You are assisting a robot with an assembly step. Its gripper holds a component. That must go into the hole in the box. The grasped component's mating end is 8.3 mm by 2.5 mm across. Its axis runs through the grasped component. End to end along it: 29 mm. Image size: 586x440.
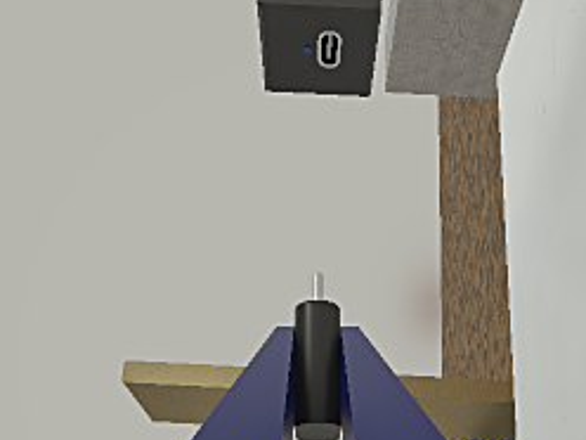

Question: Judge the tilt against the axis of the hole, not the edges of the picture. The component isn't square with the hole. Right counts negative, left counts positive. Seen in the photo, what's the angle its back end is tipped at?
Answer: -3.1°
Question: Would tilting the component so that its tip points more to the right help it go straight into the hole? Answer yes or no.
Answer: yes
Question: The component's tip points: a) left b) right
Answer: a
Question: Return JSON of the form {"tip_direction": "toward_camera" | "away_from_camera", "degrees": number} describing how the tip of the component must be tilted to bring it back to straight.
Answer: {"tip_direction": "toward_camera", "degrees": 5.3}
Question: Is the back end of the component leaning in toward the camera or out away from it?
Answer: toward
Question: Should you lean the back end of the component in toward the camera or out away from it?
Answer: away
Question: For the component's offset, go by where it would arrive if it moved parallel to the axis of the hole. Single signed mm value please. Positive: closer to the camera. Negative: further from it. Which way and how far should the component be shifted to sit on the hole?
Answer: 3
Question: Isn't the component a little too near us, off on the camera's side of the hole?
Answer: No
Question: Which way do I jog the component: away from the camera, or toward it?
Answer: toward
